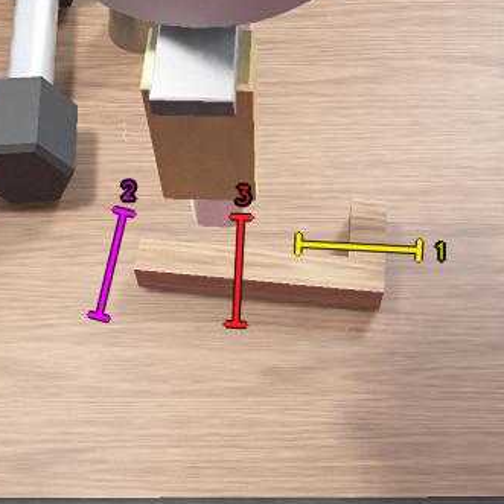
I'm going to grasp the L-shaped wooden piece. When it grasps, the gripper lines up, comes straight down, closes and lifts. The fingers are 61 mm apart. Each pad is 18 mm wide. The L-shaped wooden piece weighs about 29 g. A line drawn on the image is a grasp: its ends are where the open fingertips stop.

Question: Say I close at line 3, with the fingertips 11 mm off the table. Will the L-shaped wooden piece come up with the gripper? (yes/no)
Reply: yes
